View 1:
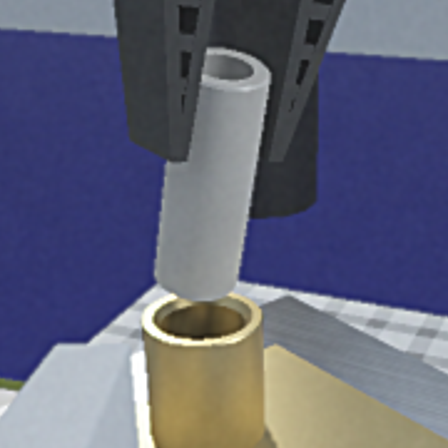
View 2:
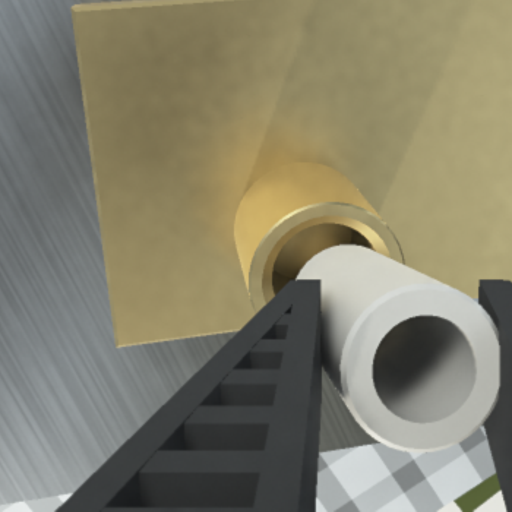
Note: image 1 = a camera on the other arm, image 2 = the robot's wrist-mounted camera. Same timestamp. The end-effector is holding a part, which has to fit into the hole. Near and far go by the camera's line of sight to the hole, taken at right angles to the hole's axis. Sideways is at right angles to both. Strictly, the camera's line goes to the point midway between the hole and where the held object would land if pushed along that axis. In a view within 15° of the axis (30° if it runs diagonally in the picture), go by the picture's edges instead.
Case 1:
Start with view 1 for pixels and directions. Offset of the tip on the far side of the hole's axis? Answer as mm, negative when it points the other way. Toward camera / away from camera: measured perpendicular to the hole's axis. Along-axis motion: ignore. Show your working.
View 1: tip at (196, 276), hole at (202, 316)
View 2: tip at (347, 301), hole at (328, 279)
Let g be the gap along the axis, d the offset away from view 1's camera, and s the offset to the right in view 1
s ≈ -1.0 mm
In view 1 it looks 9.4 mm out along the axis: 0.89 g + 0.46 d = 9.4
In view 2 it looks 1.2 mm across the axis (right is positive): -0.84 d - 0.54 s = 1.2
Solving: g = 11.0 mm, d = -0.8 mm
Answer: -0.8
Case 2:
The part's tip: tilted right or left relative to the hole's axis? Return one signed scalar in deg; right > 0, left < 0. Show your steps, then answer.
Tip at (196, 276)
50 mm back along its center line: (222, 82)
If it were straight, that would be at (185, 65)
The difference has a component of 35.2 px right
At about 4.76 px/mm, that's 35.2 / 4.76 = 7.4 mm
Its rear end leans asin(7.4 / 50) = 9° that way, so its tip points left
Answer: -9
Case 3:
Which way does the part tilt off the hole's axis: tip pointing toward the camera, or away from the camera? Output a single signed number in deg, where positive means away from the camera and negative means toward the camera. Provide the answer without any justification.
11
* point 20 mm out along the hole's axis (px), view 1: (198, 240)
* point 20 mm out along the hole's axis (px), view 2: (350, 322)
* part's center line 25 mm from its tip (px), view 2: (375, 326)
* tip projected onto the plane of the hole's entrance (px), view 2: (335, 278)
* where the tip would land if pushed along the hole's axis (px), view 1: (198, 317)
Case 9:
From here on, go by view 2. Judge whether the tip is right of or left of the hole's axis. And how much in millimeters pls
1.2 mm right
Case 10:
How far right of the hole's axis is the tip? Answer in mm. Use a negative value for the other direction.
1.2
